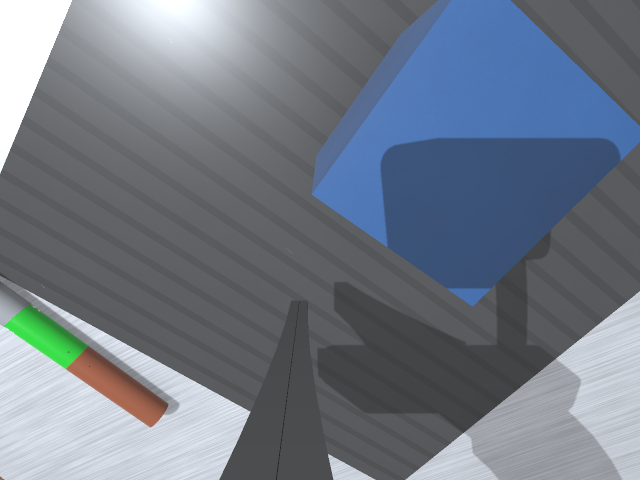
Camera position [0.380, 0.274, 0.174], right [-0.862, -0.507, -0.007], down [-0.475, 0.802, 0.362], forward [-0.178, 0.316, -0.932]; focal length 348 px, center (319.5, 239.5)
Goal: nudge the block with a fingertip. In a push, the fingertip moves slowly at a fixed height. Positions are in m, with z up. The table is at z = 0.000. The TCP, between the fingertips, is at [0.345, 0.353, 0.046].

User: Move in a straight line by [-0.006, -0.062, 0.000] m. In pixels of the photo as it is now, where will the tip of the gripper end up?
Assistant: [394, 203]

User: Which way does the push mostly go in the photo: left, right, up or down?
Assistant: up

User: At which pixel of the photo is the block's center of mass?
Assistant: [430, 147]

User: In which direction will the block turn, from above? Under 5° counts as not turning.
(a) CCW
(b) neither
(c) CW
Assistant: b
